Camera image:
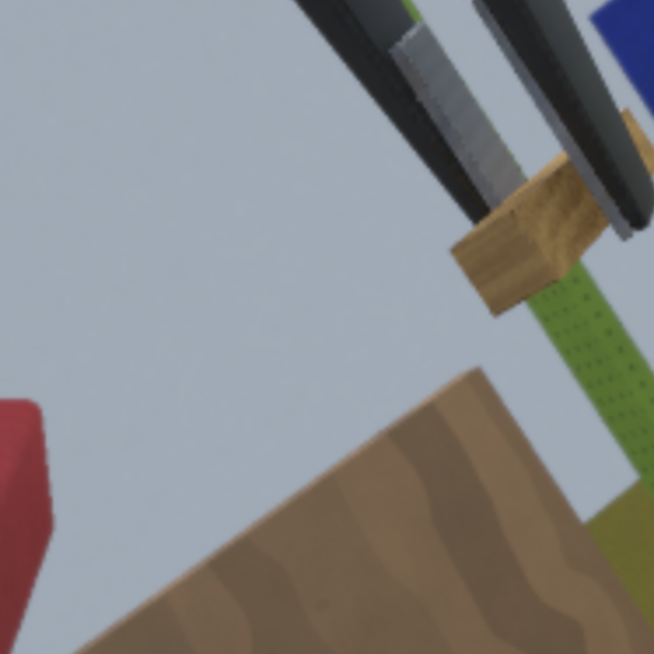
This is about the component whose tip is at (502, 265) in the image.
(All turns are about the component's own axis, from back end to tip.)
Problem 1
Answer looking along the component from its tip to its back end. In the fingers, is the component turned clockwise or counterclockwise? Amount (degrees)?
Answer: counterclockwise, 4°
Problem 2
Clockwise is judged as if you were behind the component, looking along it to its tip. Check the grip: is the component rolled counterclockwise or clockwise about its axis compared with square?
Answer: clockwise
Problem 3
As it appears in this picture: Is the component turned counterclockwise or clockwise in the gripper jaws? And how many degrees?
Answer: counterclockwise, 4°
